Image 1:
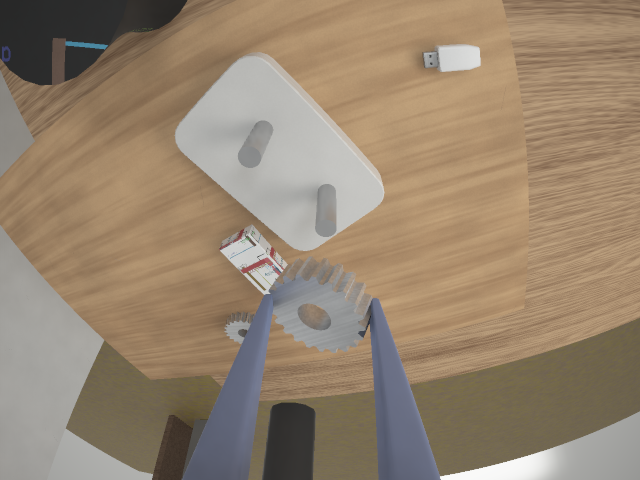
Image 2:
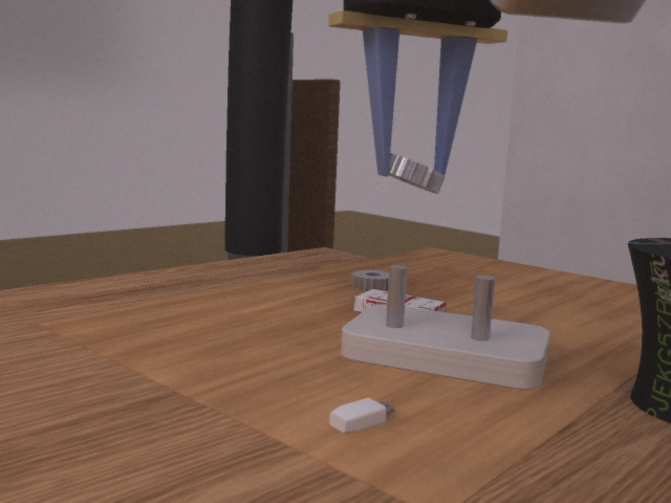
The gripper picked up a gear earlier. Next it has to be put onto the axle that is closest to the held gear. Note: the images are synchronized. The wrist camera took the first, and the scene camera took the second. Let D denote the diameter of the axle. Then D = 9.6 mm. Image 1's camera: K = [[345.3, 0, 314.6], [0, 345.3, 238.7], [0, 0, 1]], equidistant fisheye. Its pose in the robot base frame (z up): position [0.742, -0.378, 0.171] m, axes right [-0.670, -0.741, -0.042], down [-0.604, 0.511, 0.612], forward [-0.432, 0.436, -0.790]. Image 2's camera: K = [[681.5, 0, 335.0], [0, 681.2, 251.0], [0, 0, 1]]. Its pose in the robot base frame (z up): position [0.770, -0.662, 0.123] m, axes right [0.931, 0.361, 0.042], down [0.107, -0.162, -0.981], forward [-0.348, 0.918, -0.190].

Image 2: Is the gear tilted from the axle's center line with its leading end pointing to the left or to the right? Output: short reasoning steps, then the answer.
Leading end at (407, 181)
10 mm back along its center line: (415, 163)
If it were straight, that would be at (409, 162)
The difference has a component of 6.4 px to the right
At about 1.97 px/mm, that's 6.4 / 1.97 = 3.2 mm
Its tail end leans asin(3.2 / 10) = 19° that way, so its leading end points to the left
So: Left
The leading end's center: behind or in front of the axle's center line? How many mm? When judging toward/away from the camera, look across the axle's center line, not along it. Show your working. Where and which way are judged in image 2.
Image 2: leading end at (407, 181), axle at (398, 267)
Image 1: leading end at (325, 298), axle at (325, 228)
Let g be the gap along the axis, d the offset away from image 2's camera, and s the offset to the right in image 2
s ≈ 2.2 mm
In image 2 it looks 44.1 mm out along the axis: 0.98 g + 0.21 d = 44.1
In image 1 it looks 23.1 mm out along the axis: 0.59 g + 0.68 d - 0.43 s = 23.1
Solving: g = 46.0 mm, d = -4.5 mm
So: In front, 4.5 mm
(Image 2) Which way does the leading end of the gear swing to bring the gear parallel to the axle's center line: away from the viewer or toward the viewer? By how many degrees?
Away, 8°
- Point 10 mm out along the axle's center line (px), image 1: (325, 242)
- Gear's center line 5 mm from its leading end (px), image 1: (319, 308)
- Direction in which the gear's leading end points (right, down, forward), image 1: [0.39, -0.52, 0.76]
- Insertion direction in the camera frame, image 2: [-0.04, 0.98, 0.19]
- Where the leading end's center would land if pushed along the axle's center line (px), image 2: (402, 269)
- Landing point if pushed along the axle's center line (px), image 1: (327, 219)
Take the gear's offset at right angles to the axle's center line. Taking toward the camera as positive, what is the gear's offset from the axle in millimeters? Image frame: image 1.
4.9 mm
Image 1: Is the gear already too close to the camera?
Yes
